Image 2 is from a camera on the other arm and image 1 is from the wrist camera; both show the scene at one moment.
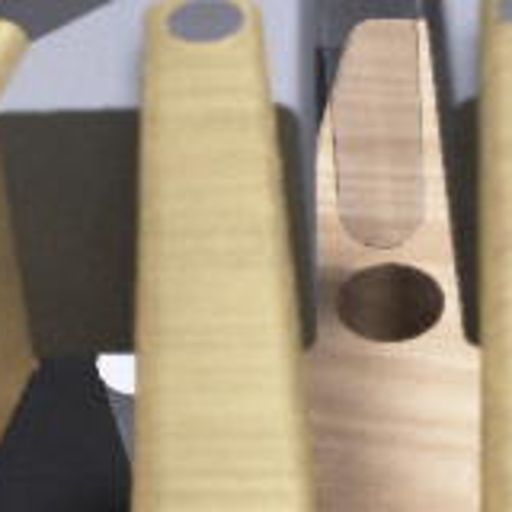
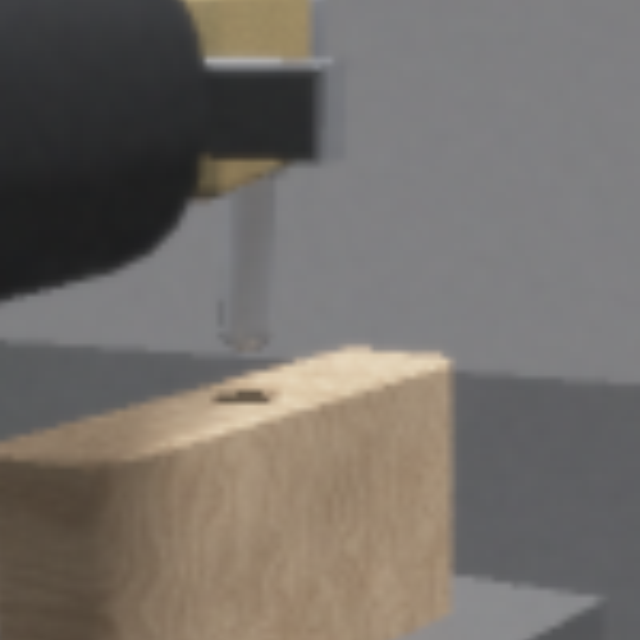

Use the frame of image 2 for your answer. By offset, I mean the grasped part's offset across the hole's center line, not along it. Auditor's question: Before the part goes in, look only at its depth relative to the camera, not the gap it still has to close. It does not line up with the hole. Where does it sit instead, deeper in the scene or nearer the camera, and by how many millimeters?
Deeper in the scene, 0.7 mm
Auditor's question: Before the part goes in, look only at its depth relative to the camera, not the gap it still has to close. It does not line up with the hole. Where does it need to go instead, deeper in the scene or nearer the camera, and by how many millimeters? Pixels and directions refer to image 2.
Nearer the camera, 0.7 mm
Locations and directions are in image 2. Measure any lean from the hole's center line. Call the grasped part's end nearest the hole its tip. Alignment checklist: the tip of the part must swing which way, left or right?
right
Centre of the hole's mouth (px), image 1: (390, 301)
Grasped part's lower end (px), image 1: (383, 237)
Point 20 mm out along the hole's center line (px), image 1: (371, 131)
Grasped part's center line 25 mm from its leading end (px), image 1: (369, 14)
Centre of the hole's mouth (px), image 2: (244, 397)
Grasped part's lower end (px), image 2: (245, 351)
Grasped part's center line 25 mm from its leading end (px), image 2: (247, 188)
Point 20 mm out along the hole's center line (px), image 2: (241, 268)
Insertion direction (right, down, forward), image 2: [0.03, 0.97, 0.24]
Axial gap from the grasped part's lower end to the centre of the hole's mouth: 0.71 cm
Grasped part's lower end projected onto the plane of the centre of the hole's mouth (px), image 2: (247, 396)
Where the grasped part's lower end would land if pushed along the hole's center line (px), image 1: (389, 295)
